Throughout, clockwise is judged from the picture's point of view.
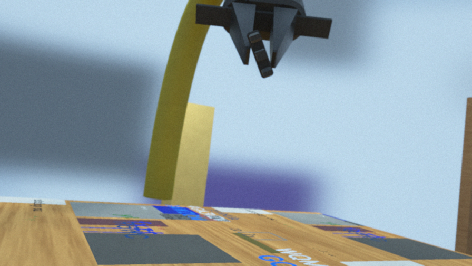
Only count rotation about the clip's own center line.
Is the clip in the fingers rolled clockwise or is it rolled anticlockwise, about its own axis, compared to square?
Anticlockwise
